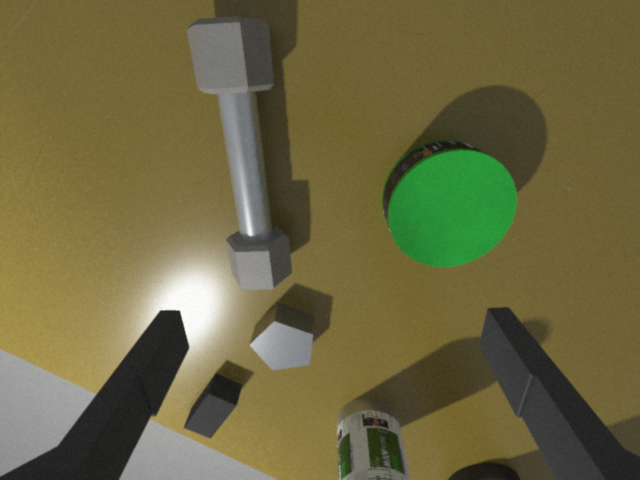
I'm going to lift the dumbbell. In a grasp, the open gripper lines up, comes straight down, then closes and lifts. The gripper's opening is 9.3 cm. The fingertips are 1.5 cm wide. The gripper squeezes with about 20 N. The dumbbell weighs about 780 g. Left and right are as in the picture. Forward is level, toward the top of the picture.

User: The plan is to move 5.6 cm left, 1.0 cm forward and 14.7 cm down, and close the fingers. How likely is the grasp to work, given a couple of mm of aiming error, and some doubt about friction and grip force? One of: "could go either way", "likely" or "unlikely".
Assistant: could go either way
